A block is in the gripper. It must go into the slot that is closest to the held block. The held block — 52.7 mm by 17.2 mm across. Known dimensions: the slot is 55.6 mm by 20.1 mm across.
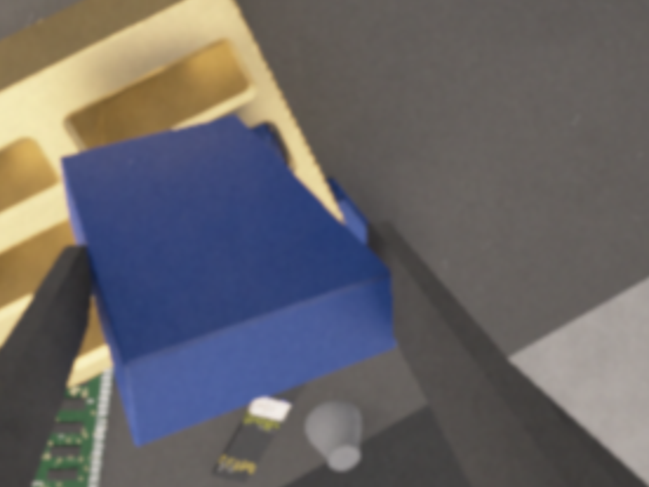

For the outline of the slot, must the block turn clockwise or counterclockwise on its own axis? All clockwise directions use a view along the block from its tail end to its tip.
Counterclockwise

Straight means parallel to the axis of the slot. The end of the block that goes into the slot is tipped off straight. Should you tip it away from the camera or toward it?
toward

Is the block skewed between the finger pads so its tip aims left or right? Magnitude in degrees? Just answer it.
Left, 18°

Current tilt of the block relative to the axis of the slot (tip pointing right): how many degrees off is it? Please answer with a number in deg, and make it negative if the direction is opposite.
-13

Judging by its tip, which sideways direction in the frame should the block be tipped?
Right

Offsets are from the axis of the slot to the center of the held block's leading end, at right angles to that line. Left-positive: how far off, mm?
3.7 mm

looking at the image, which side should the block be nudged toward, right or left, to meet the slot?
right

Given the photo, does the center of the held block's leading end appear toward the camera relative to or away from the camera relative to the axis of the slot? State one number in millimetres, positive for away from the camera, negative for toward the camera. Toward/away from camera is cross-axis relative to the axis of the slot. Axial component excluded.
5.8

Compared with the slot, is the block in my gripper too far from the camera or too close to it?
It's too far from the camera.
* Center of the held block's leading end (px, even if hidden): [154, 160]
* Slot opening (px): [160, 106]
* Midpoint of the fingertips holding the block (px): [229, 262]
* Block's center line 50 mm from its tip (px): [212, 257]
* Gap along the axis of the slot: 20.6 mm
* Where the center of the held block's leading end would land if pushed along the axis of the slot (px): [151, 123]
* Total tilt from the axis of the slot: 14°
